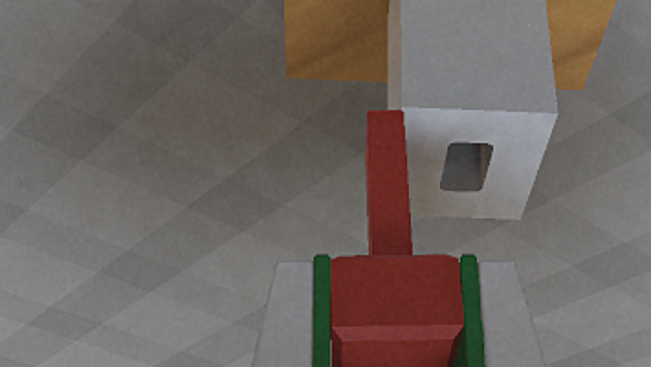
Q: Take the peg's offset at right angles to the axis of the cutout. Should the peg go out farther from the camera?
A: Yes
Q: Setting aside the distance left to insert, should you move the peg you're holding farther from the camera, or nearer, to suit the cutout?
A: Farther
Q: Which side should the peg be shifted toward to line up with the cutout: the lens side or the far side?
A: the far side
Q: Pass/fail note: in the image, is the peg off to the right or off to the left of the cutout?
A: Off to the left
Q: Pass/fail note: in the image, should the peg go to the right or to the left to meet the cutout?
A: To the right
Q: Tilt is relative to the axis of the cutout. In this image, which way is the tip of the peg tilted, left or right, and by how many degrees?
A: Left, 3 degrees
